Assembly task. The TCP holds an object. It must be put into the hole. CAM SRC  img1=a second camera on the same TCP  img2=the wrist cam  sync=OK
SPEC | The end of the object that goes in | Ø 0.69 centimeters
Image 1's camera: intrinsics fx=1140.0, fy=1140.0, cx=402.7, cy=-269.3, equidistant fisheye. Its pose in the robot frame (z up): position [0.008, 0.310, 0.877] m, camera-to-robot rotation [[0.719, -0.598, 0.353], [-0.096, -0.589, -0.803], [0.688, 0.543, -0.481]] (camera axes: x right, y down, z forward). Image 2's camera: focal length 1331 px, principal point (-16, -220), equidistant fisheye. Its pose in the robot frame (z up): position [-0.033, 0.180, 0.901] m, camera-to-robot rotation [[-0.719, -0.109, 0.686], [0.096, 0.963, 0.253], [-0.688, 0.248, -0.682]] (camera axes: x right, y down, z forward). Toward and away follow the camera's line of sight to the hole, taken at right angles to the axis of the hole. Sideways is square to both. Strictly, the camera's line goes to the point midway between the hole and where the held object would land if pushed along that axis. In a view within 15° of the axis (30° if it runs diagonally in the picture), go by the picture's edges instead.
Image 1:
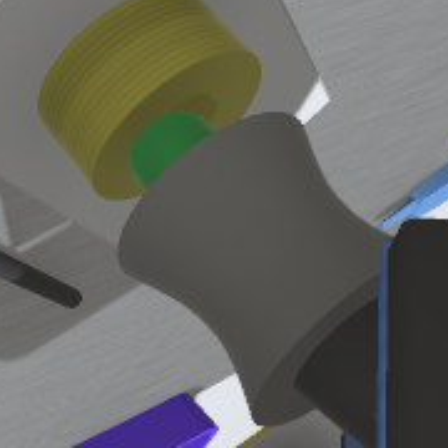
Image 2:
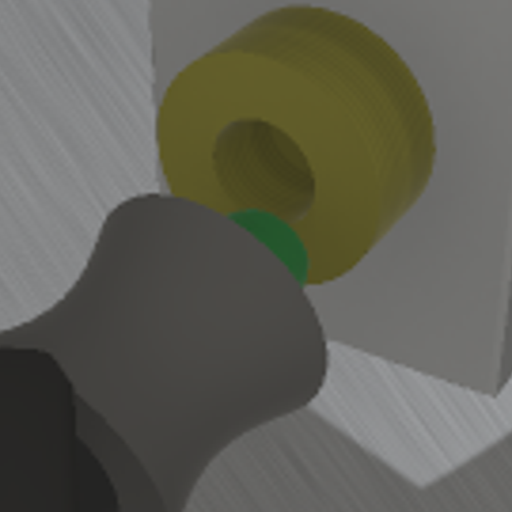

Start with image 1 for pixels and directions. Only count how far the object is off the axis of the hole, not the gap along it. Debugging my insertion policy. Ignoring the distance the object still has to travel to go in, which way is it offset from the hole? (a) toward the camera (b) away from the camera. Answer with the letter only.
a
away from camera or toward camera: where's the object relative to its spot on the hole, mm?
toward camera, 4 mm
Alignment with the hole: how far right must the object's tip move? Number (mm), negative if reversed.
+2
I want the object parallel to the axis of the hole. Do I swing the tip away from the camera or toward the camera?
toward
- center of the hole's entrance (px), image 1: (179, 128)
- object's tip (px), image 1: (162, 140)
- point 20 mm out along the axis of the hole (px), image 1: (351, 313)
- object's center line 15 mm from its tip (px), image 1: (291, 280)
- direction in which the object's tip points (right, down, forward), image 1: [-0.68, -0.47, 0.56]
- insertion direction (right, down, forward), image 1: [-0.69, -0.54, 0.48]
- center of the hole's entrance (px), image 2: (262, 172)
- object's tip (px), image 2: (268, 247)
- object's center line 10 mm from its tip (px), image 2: (173, 343)
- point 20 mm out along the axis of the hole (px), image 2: (55, 338)
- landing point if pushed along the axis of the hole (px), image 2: (282, 234)
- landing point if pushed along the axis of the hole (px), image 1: (149, 125)
